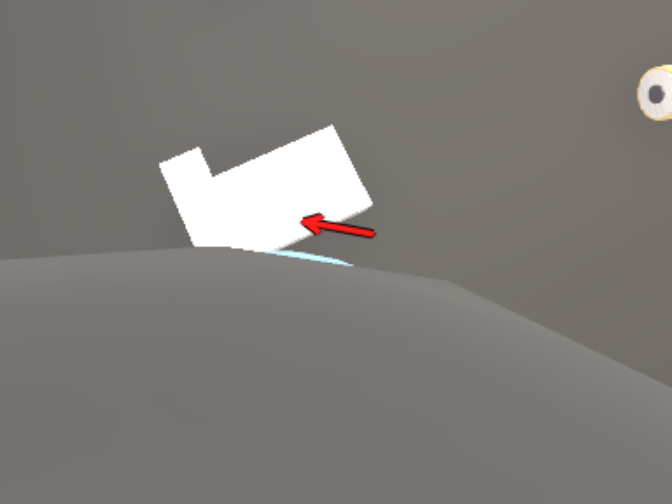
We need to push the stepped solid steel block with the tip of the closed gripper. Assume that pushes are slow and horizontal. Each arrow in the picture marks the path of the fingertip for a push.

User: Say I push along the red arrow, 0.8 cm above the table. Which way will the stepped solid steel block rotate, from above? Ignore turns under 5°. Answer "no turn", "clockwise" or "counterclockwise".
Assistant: counterclockwise
